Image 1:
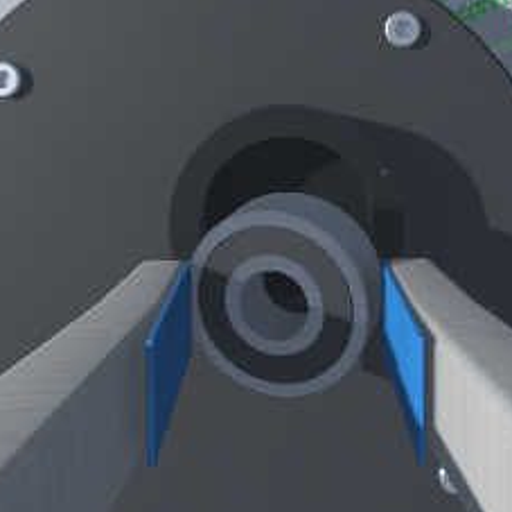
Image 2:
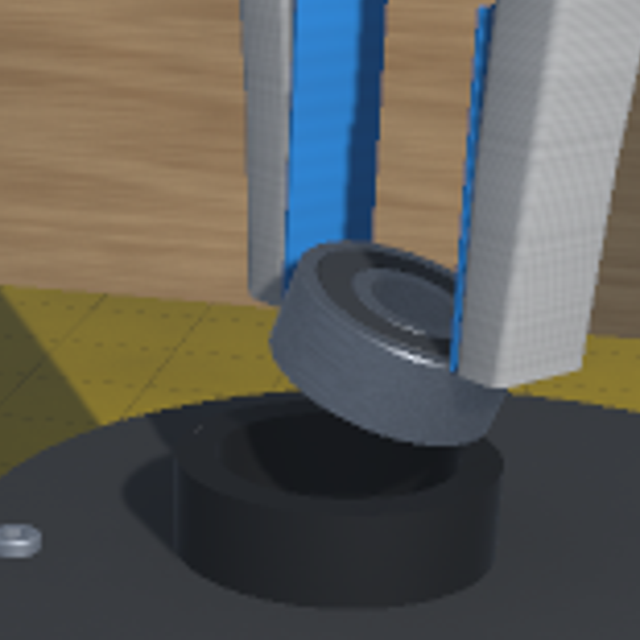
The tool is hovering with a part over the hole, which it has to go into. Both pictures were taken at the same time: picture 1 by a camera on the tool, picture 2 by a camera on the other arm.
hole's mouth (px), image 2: [338, 453]
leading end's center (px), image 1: [295, 280]
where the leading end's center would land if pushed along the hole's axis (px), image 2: [377, 439]
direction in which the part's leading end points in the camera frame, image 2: [-0.31, 0.76, 0.57]
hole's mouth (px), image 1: [286, 225]
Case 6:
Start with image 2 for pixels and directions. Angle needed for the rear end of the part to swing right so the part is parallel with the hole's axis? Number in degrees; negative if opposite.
-18
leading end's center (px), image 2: [381, 376]
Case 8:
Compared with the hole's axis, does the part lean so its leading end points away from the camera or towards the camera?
away
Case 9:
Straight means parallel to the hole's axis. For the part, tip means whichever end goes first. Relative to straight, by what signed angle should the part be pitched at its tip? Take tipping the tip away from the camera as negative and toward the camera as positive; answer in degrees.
+9°
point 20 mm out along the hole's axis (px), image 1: [287, 251]
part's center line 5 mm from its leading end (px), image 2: [397, 339]
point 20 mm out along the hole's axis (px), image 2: [348, 281]
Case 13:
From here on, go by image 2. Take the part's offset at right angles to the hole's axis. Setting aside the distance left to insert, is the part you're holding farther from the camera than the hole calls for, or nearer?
Farther
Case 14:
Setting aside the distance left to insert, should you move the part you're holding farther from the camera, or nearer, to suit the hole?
Nearer
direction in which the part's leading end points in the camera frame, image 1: [0.30, -0.15, 0.94]
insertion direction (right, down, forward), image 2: [-0.02, 0.90, 0.44]
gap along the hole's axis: 8 mm
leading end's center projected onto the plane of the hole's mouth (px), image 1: [294, 269]
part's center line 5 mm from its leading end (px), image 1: [284, 292]
